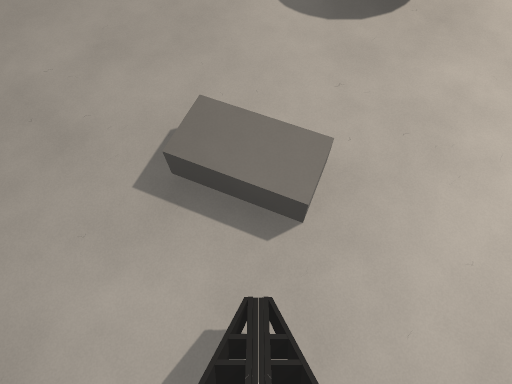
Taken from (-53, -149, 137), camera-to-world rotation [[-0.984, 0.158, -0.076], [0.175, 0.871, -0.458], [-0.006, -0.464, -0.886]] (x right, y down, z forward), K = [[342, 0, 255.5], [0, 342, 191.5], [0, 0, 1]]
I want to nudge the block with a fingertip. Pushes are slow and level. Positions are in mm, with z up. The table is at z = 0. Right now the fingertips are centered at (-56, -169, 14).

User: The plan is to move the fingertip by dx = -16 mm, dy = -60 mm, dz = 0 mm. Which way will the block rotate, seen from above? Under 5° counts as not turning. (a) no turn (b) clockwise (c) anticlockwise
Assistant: c

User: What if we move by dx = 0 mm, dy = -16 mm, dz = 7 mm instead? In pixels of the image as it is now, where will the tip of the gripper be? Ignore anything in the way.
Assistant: (249, 254)

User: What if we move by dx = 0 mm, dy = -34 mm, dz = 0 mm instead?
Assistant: (242, 217)

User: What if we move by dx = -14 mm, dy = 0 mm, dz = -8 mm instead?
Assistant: (295, 302)
